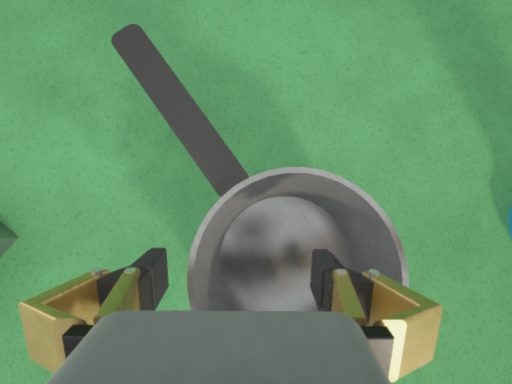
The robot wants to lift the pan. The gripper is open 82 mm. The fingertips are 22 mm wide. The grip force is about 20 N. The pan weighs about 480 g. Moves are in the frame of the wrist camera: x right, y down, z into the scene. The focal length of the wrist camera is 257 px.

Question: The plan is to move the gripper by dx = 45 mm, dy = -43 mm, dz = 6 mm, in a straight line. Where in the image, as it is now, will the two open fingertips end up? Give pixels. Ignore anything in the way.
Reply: (247, 192) and (384, 194)

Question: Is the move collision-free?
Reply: No.

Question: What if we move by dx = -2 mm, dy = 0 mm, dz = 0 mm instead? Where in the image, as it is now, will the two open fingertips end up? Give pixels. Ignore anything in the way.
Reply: (164, 267) and (307, 268)
